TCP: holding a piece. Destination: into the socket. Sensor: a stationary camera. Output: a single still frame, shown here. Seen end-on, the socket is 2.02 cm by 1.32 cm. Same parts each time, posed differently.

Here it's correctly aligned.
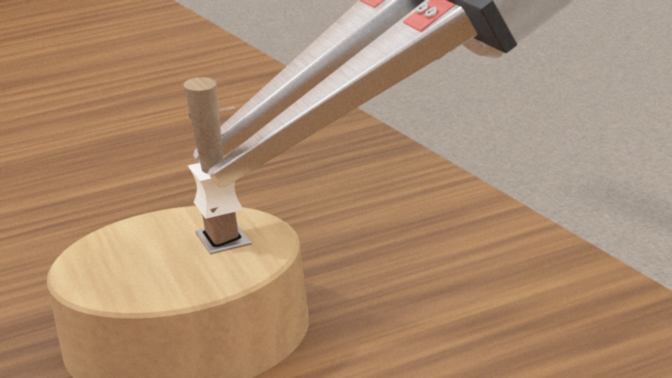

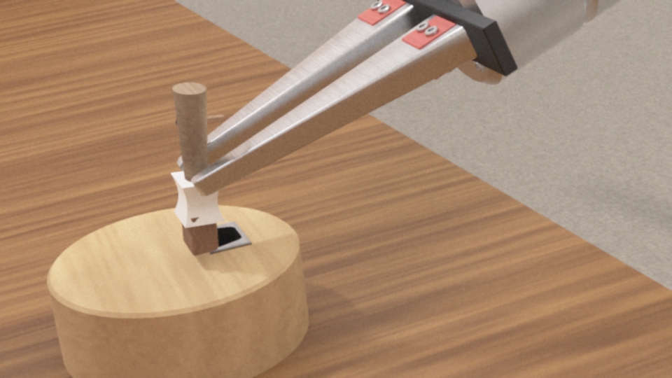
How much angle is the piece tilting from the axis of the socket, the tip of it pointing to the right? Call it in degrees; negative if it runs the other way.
-4
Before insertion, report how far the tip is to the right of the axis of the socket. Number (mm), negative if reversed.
-8.9
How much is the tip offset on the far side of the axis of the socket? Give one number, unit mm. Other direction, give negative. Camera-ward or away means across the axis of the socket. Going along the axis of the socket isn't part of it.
-15.3

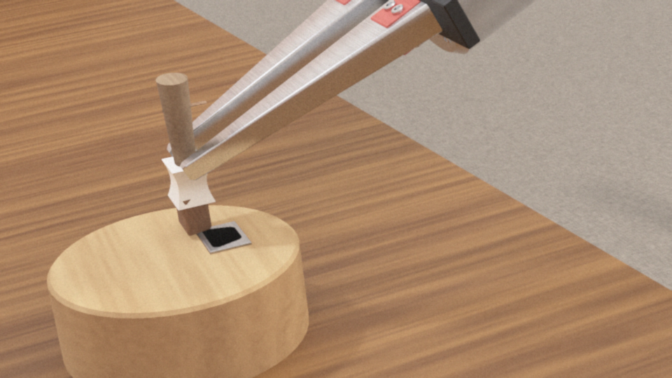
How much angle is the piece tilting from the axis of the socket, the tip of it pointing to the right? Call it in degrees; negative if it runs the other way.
0
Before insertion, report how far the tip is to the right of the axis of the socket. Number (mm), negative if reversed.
-10.1
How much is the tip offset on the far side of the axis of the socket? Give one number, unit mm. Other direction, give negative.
13.5

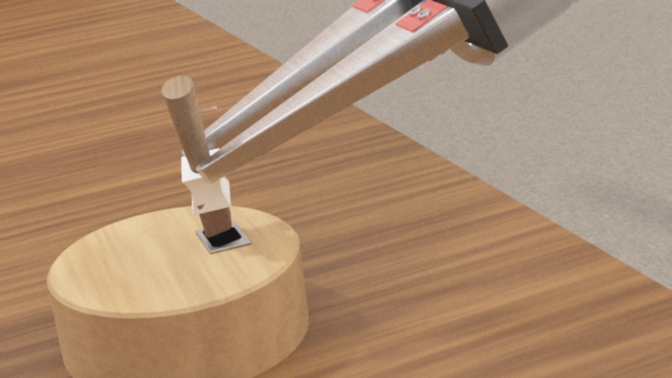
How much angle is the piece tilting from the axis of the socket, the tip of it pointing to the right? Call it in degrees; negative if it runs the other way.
7
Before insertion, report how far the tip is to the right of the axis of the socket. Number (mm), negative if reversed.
-0.9
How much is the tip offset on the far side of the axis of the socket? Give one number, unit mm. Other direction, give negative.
4.3

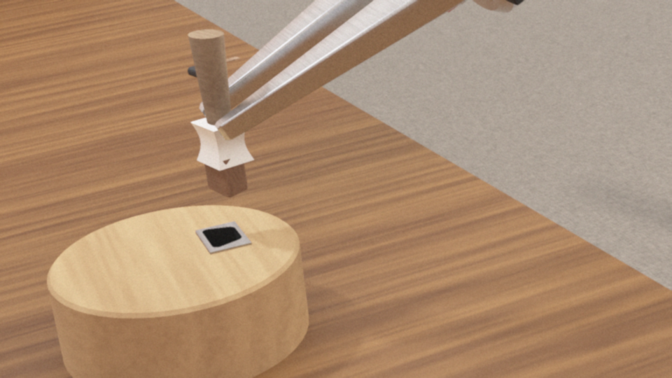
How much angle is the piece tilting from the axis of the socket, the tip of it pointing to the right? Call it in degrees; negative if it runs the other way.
0
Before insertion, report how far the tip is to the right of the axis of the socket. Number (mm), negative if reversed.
5.5
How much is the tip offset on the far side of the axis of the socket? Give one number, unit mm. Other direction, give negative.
1.3

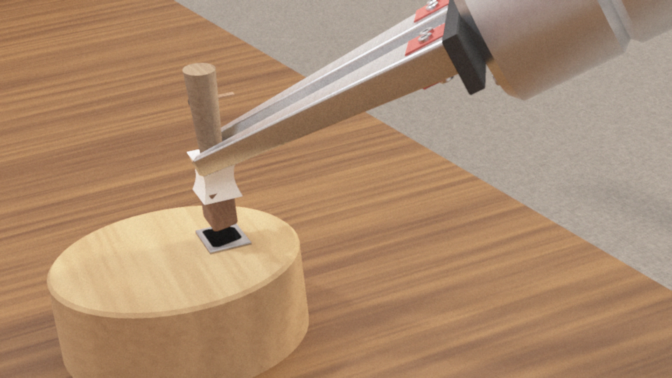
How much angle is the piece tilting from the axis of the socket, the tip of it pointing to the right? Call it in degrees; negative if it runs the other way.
0
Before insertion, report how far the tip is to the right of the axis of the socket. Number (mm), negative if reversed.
0.4
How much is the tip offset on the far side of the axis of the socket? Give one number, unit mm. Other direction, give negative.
-0.8

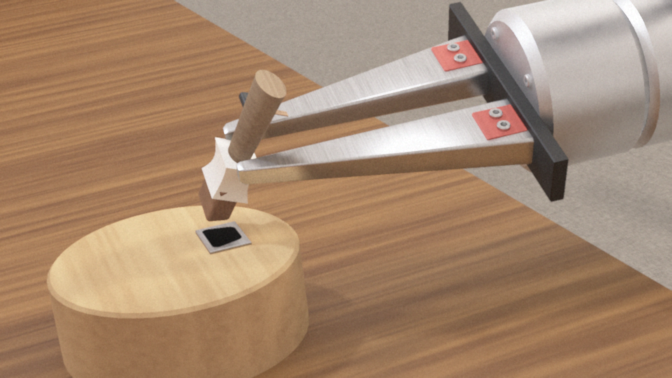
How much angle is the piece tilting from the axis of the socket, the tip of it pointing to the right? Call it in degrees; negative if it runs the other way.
-27
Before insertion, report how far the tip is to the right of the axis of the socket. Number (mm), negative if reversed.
-1.9
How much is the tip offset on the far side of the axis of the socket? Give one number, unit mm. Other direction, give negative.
9.8

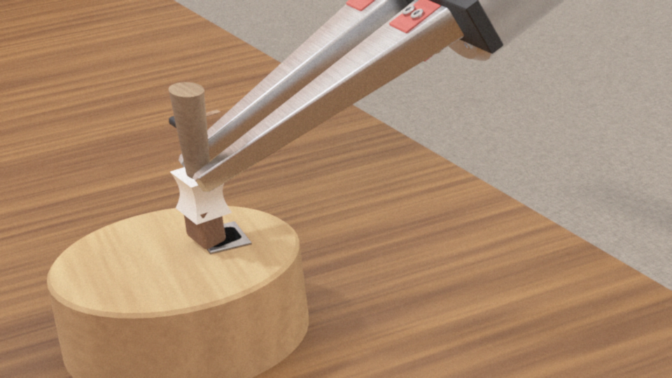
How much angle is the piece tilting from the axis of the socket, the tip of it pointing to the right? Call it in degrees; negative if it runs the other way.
-1
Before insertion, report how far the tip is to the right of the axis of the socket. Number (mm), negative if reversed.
-6.1
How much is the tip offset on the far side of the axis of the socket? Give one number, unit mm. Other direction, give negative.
-3.0
